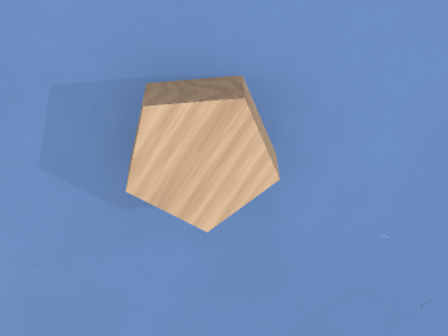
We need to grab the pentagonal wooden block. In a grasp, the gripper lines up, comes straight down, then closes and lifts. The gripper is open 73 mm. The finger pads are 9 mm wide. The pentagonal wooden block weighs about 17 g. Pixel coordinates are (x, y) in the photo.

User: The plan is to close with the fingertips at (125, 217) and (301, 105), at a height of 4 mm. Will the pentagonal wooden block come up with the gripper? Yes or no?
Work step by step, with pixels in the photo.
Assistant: Way in: clear.
The fingers overlap it by 13 mm from their tips.
Width at the pads: 41 mm
Once gripped, the pads press on it about 20° from head-on.
Weight: about 17 g
Center of mass: (200, 150), 8 mm horizontally from the middle of where it's gripped
The pads can hold that.
Answer: Yes
